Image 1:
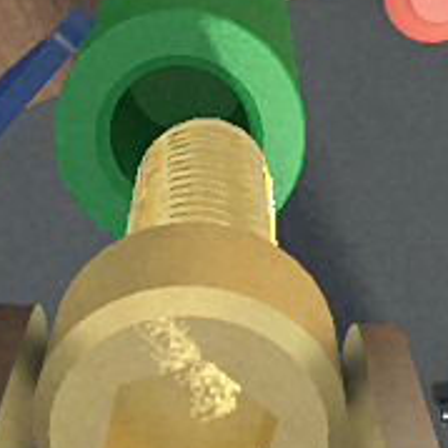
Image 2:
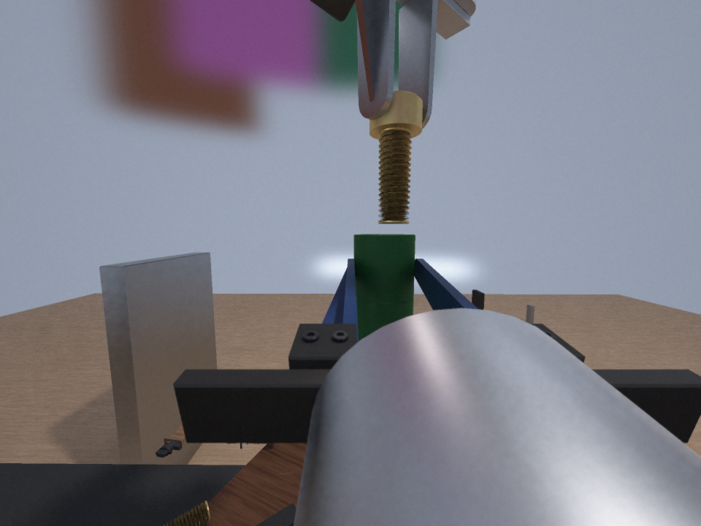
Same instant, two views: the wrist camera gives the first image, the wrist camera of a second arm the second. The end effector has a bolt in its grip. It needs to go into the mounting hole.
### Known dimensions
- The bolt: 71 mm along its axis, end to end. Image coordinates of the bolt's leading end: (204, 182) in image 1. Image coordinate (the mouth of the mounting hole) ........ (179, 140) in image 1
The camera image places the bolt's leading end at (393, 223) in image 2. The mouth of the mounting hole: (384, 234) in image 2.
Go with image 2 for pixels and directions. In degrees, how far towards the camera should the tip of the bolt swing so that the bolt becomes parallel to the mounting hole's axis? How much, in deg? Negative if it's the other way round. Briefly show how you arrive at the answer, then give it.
Tip at (393, 223)
50 mm back along its center line: (395, 139)
If it were straight, that would be at (395, 139)
The difference has a component of 0.0 px closer to the camera
At about 0.53 px/mm, that's 0.0 / 0.53 = 0.0 mm
Its tail end leans asin(0.0 / 50) = 0° that way
=> 0
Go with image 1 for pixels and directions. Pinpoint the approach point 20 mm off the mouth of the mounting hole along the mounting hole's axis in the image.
(173, 187)
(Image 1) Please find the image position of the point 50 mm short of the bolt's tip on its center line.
(194, 338)
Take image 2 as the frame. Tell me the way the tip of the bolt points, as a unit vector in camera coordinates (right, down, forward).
[0.00, 0.99, 0.12]
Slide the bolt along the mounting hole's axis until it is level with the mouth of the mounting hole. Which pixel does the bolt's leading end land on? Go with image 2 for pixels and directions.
(393, 234)
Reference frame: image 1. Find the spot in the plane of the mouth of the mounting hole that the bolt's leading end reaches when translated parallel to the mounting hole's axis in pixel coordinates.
(205, 167)
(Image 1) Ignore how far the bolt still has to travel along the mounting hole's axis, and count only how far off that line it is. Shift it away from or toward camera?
Toward
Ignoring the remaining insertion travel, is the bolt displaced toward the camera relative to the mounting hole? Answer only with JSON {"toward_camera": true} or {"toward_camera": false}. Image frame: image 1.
{"toward_camera": false}
